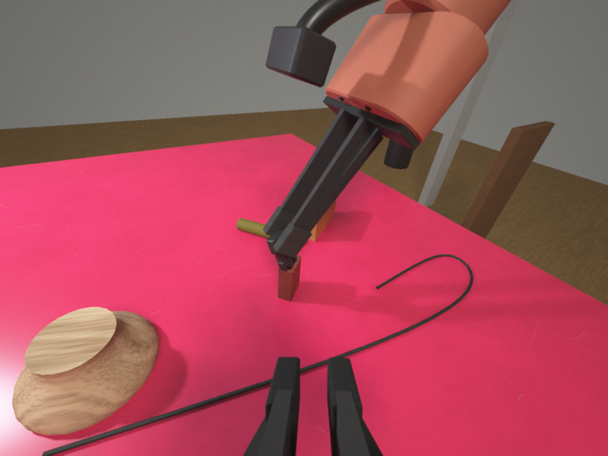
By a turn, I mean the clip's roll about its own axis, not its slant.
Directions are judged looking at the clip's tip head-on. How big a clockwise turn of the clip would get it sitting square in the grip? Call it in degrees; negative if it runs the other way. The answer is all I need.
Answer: -32
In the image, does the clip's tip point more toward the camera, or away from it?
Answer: away
